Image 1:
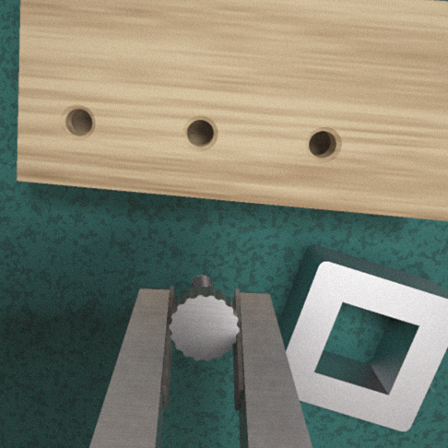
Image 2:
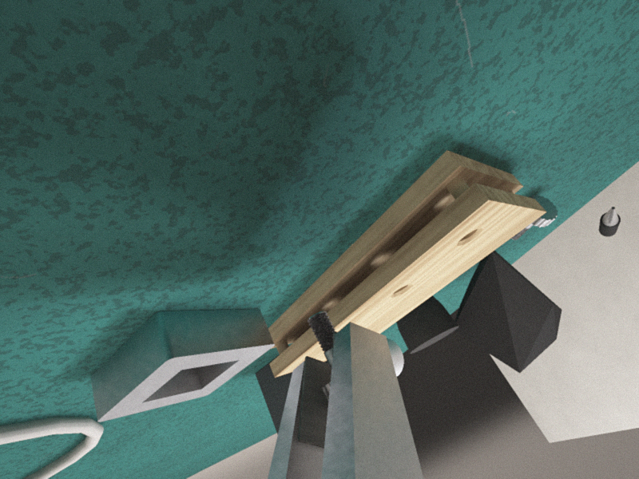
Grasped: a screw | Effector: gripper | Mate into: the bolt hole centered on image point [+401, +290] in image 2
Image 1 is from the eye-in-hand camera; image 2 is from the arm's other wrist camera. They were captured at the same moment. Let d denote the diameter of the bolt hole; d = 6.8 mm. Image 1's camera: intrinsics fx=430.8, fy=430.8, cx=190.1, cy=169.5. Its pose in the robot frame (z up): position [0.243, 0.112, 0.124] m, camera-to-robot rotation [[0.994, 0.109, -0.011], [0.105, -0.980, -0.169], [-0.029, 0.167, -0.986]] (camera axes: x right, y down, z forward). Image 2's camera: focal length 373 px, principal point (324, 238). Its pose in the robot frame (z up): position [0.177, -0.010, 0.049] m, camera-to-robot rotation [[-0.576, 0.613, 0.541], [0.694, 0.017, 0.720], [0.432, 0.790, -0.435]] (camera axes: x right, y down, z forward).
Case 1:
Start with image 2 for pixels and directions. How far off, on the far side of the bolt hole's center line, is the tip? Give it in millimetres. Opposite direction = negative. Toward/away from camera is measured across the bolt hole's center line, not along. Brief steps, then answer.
Tip at (316, 315), bolt hole at (401, 290)
Gap along the axis ≈ 1.4 mm
Pushed straight in, it lands at (314, 311)
Its miss has a component of 23.5 px to the near side
Scale that way ≈ 0.83 px/mm
Offset = 23.5 / 0.83 = 28.3 mm
Final answer: -28.3
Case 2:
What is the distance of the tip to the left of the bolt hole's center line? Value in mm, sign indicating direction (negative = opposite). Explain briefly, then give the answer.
Tip at (316, 315), bolt hole at (401, 290)
Gap along the axis ≈ 1.4 mm
Pushed straight in, it lands at (314, 311)
Its miss has a component of 85.4 px left
Scale that way ≈ 3.18 px/mm
Offset = 85.4 / 3.18 = 26.9 mm
Final answer: +26.9
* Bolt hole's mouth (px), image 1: (200, 133)
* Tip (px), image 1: (202, 285)
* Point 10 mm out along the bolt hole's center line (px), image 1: (199, 137)
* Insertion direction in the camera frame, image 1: [0.03, -0.17, 0.99]
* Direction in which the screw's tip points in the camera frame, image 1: [0.01, -0.12, 0.99]
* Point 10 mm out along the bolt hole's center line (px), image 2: (417, 316)
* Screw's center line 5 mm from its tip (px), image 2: (324, 332)
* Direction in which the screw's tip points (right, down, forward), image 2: [-0.46, -0.80, 0.39]
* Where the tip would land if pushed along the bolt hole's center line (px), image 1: (202, 283)
